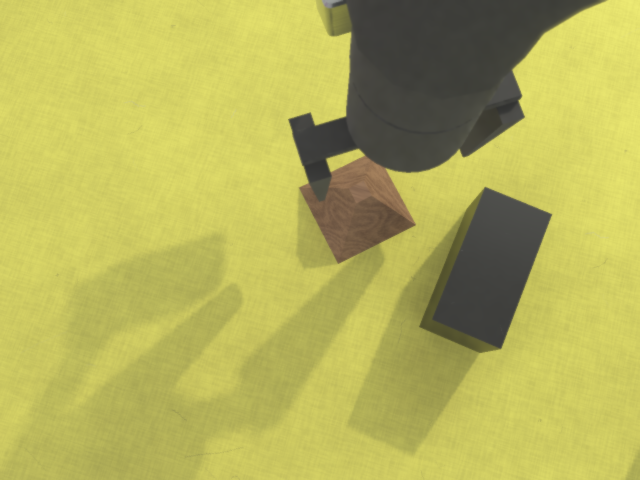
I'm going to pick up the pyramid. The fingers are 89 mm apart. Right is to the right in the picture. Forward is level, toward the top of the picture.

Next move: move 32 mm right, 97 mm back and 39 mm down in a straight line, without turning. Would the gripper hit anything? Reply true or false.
true
